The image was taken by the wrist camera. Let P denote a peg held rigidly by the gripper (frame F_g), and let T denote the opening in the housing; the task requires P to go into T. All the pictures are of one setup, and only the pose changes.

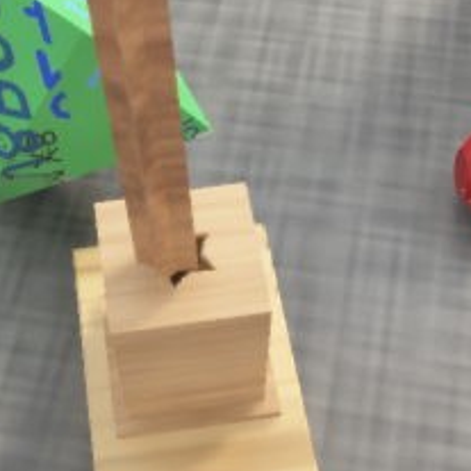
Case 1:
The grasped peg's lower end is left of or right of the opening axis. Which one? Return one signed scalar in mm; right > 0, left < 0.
-1.2
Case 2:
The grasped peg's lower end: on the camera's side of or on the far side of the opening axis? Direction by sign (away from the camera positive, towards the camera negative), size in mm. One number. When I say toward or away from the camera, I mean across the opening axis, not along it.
-1.3
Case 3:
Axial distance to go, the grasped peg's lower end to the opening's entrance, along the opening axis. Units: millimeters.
1.4 mm

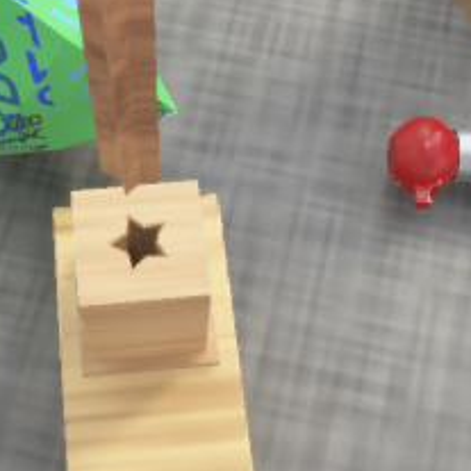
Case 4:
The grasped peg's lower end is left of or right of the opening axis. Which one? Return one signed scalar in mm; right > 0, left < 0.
0.0
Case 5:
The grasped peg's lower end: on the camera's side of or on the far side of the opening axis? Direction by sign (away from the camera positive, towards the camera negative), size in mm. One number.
0.0
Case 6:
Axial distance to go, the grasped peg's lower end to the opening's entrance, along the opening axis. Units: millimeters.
20.8 mm

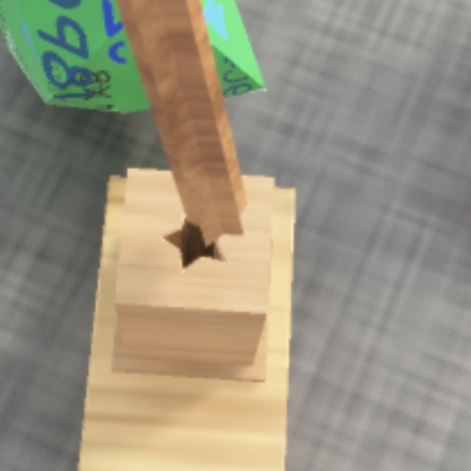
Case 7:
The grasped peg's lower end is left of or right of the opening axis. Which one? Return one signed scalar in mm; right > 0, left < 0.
+2.8
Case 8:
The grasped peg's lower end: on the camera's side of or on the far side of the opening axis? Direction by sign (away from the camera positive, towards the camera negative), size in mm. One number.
-0.1
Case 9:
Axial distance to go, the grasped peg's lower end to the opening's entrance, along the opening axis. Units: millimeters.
6.2 mm

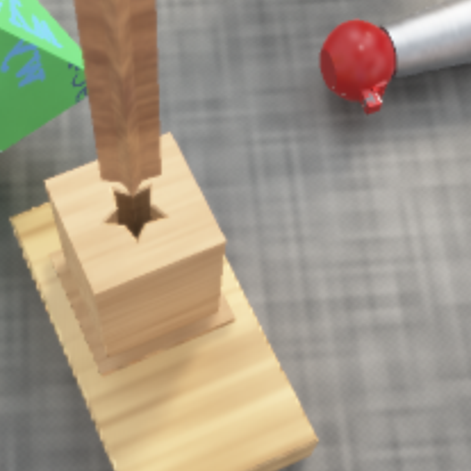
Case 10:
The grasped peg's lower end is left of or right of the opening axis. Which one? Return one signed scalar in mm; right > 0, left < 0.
+0.1
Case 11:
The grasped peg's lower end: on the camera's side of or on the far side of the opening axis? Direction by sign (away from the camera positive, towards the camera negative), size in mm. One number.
+0.2
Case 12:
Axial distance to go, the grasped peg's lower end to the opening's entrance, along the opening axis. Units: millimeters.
10.3 mm

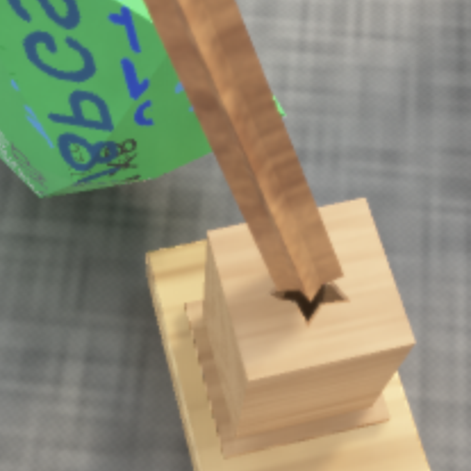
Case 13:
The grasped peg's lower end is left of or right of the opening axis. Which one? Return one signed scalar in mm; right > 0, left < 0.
0.0
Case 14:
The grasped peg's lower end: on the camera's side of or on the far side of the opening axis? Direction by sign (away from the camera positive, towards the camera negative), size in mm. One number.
0.0
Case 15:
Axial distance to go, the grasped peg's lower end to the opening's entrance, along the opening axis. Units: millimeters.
2.3 mm

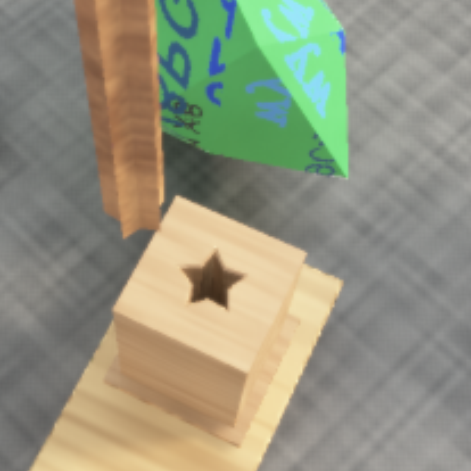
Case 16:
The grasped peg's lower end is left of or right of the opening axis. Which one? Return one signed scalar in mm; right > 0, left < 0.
-9.3
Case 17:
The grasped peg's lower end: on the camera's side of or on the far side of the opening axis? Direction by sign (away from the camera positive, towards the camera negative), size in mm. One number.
+4.6
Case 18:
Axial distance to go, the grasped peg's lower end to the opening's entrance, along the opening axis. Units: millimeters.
8.8 mm

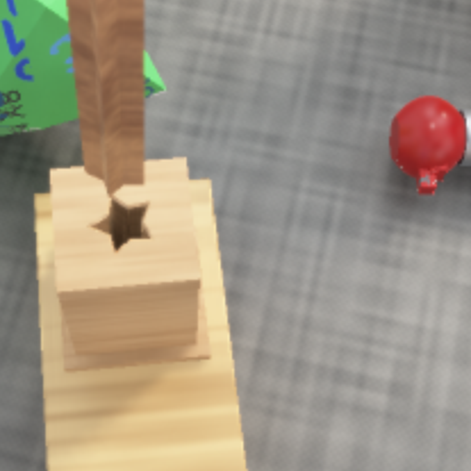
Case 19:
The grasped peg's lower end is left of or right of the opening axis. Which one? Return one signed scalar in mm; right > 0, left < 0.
0.0
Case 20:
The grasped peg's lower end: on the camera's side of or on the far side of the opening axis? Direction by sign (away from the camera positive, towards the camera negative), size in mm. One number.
+1.7
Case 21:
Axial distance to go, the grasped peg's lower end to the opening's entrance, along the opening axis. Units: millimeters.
10.7 mm

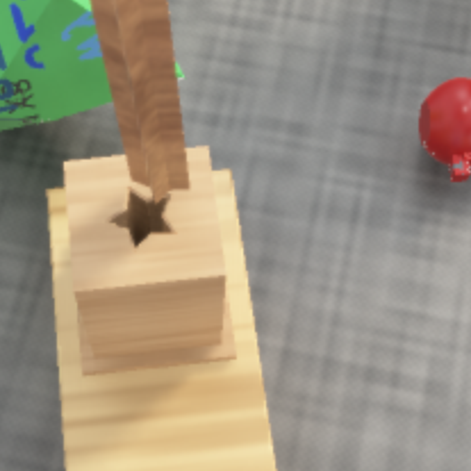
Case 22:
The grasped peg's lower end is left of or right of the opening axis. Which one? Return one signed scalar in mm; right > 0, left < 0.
+3.0
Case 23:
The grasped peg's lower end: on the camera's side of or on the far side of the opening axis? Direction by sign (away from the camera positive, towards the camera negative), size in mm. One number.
+3.3
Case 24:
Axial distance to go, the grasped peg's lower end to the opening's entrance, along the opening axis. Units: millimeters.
3.5 mm
